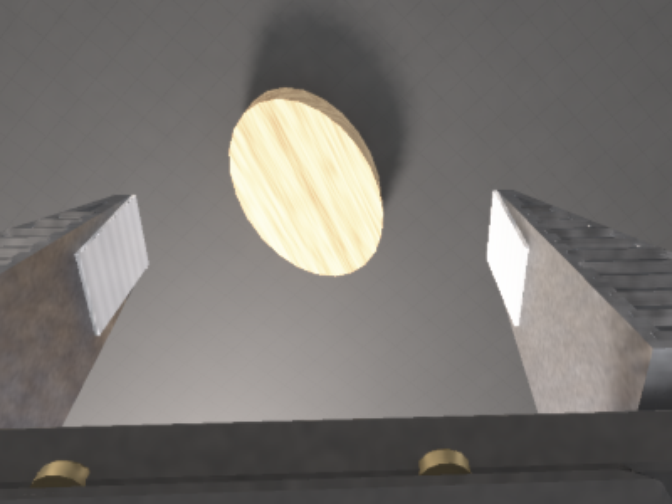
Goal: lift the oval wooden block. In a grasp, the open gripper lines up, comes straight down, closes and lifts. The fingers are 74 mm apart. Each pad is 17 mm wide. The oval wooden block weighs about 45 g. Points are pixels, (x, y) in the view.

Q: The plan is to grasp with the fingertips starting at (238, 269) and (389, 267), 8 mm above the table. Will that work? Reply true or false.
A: false
